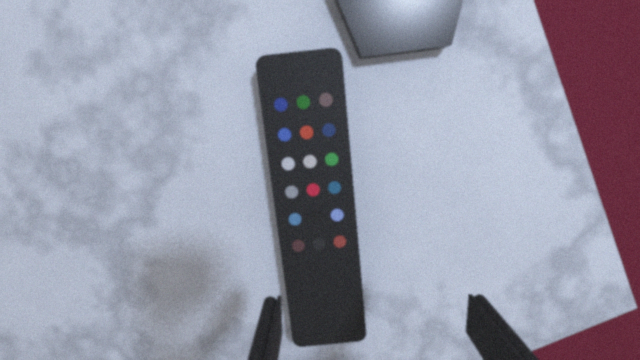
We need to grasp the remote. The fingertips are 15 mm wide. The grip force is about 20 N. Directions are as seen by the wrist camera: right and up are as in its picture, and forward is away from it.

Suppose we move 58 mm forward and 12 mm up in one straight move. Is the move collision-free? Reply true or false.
true

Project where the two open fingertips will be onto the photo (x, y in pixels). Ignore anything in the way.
(293, 248) and (420, 247)

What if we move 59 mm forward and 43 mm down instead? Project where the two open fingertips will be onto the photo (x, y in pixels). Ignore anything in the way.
(294, 357) and (419, 355)

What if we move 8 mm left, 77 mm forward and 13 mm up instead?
(282, 240) and (397, 239)
